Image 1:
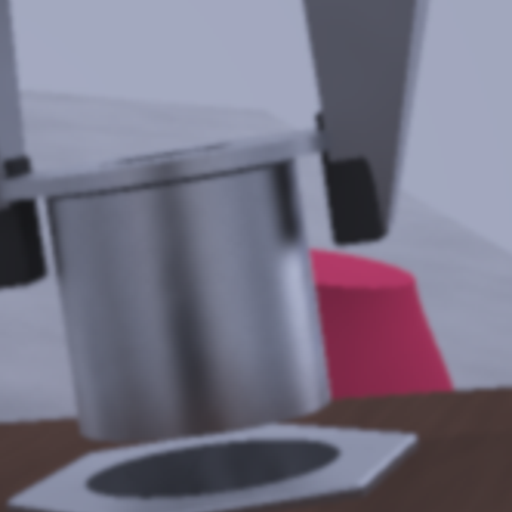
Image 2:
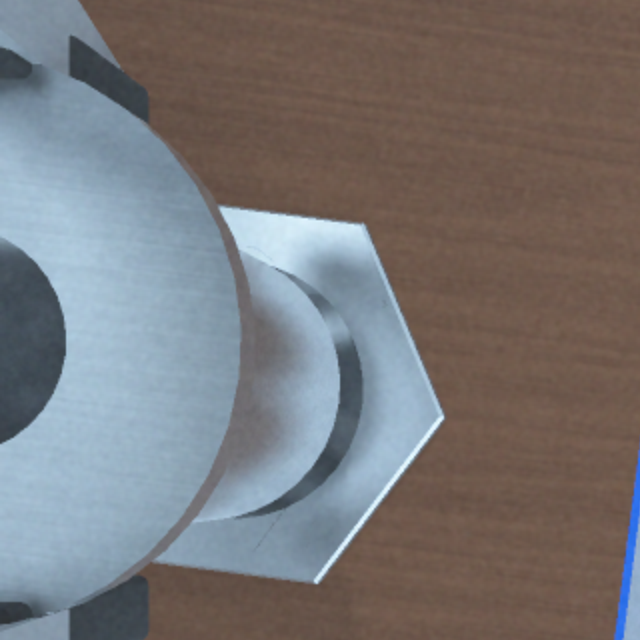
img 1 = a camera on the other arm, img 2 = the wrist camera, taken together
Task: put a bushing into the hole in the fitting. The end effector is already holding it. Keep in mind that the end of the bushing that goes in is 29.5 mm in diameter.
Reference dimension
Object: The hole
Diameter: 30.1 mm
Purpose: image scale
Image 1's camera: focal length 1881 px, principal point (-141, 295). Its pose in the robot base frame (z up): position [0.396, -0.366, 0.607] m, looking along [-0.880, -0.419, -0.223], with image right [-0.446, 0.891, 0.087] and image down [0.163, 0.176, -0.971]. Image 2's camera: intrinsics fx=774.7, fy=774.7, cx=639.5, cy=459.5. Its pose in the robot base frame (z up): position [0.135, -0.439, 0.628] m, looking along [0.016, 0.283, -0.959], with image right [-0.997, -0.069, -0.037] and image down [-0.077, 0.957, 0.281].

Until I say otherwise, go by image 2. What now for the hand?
It's lined up and straight, so push it straight in.
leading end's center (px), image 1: (203, 413)
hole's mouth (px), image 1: (211, 467)
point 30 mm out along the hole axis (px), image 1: (173, 216)
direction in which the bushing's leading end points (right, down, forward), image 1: [0.16, 0.98, 0.08]
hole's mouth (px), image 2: (234, 389)
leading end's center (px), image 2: (204, 384)
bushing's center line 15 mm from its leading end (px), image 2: (109, 367)
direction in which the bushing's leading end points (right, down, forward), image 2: [0.00, 0.00, 1.00]
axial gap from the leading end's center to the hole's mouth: 6.4 mm
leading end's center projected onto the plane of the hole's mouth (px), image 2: (235, 389)
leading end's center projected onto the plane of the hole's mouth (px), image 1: (211, 467)
